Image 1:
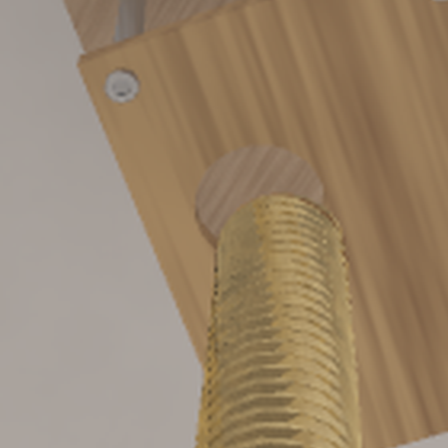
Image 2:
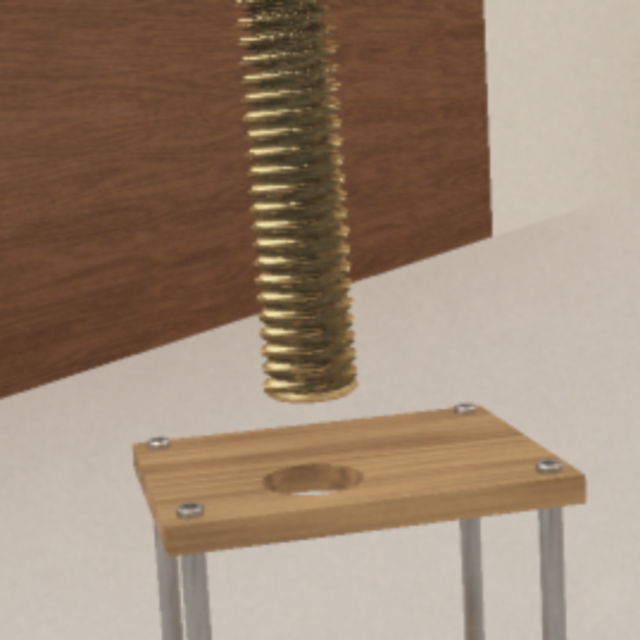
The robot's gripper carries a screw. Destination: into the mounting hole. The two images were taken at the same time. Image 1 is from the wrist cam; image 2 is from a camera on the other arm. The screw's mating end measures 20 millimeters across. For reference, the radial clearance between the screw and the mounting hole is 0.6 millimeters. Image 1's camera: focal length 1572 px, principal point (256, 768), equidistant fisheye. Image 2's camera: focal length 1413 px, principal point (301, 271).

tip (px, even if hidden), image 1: (281, 250)
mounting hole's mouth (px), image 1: (259, 205)
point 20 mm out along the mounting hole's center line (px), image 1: (265, 252)
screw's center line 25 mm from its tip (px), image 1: (280, 318)
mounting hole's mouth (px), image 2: (312, 479)
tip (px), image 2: (311, 390)
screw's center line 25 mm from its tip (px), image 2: (302, 270)
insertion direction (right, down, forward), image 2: [0.06, 0.99, 0.15]
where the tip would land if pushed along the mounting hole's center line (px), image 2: (315, 475)
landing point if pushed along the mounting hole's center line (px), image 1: (275, 208)
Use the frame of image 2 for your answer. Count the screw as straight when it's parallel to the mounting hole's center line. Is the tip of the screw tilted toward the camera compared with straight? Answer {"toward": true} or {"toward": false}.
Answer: {"toward": false}
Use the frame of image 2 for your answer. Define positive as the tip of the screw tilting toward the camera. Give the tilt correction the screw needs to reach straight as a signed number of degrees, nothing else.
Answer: 3
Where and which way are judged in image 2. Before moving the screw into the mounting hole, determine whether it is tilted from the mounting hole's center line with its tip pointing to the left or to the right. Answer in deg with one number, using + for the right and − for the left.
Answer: 1
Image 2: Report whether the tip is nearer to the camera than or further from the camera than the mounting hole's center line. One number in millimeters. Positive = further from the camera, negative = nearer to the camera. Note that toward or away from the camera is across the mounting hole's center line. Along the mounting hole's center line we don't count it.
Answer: 2
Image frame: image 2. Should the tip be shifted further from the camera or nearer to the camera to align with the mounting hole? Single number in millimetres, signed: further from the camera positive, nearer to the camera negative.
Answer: -2
